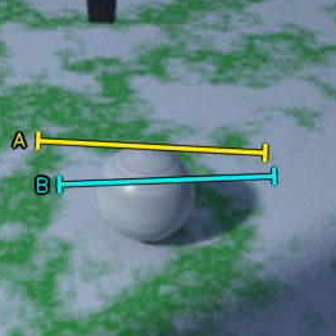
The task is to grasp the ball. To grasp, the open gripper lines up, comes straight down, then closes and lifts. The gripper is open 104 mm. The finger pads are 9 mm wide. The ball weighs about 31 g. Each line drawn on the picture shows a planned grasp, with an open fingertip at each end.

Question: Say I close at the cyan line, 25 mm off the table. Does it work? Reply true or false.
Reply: true
